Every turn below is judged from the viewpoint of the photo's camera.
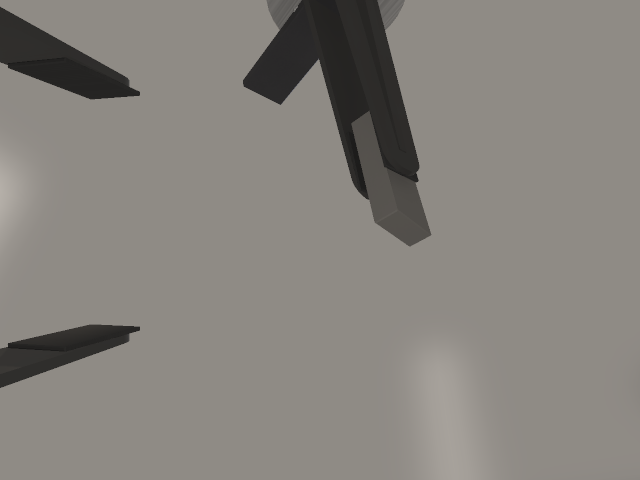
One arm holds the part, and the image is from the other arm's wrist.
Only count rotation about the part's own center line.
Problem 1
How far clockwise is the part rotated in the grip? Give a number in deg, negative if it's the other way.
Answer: 13
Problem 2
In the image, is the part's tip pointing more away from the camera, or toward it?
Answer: toward
